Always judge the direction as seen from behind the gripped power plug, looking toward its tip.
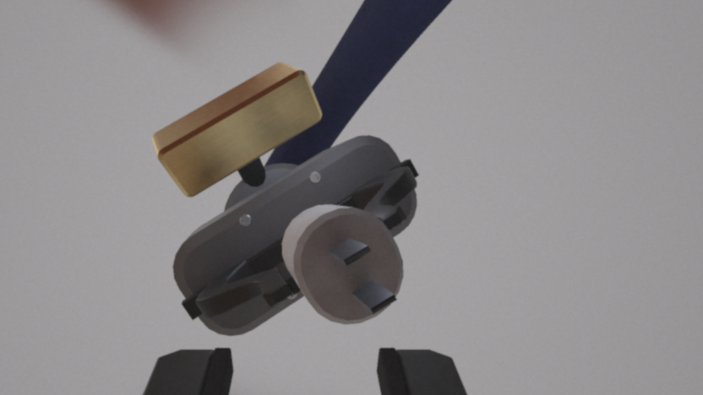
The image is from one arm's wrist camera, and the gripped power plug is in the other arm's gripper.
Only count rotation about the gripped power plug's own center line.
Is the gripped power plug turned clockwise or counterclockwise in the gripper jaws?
Counterclockwise
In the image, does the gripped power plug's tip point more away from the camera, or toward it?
Toward
